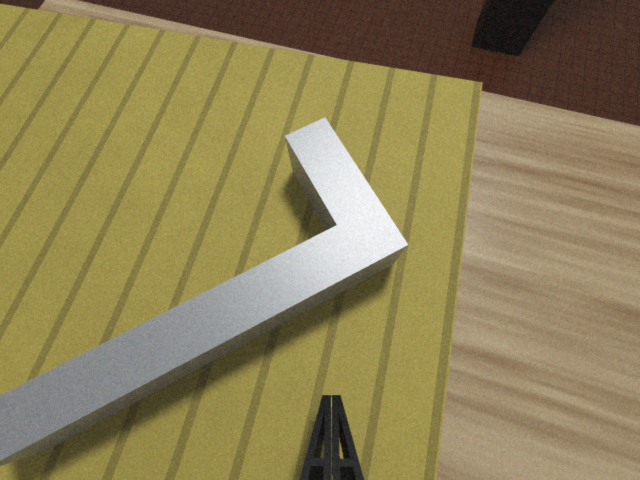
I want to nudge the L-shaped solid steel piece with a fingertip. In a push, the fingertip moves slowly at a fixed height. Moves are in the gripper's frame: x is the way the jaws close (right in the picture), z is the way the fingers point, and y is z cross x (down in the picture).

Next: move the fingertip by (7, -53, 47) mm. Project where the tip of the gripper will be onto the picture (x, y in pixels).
(346, 222)

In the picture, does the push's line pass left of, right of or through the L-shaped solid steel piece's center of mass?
Right of it

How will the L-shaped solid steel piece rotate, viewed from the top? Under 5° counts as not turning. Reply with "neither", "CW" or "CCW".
CCW
